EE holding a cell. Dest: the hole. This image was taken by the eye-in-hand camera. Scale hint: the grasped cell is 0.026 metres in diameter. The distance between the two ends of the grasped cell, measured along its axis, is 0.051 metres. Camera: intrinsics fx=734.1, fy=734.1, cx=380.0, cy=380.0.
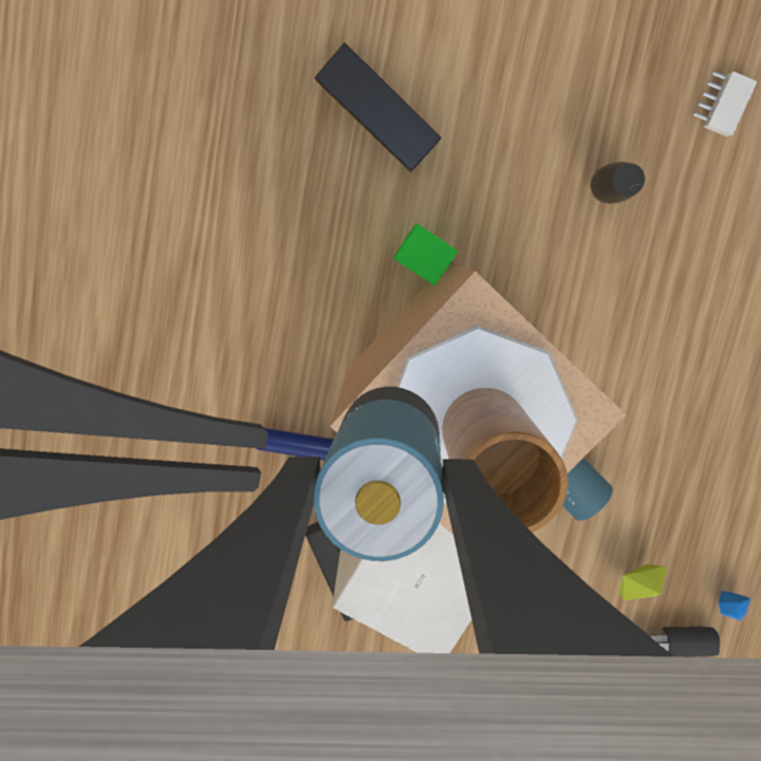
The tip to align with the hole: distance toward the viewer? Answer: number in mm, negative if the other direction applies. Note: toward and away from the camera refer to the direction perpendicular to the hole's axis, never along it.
-26.1
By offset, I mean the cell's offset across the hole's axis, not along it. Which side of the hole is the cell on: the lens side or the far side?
the lens side
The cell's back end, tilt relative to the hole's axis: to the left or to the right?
Left
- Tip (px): (390, 433)
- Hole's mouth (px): (513, 485)
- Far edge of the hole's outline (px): (525, 528)
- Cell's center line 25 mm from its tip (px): (385, 462)
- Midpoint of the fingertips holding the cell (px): (381, 468)
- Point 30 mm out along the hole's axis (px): (534, 526)
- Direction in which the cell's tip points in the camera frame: [0.06, -0.20, 0.98]
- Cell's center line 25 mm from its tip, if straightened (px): (390, 462)
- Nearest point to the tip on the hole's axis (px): (517, 494)
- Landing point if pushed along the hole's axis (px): (390, 426)
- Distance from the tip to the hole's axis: 38.2 mm
